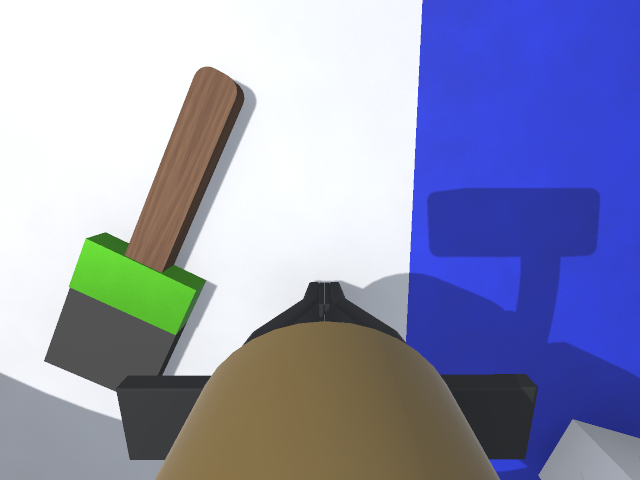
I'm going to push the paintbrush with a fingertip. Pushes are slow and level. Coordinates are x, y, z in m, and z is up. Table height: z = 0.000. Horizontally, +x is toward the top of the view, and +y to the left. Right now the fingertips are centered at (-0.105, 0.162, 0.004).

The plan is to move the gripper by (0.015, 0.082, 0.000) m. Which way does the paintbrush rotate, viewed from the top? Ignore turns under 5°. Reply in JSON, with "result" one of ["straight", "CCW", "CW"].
{"result": "straight"}
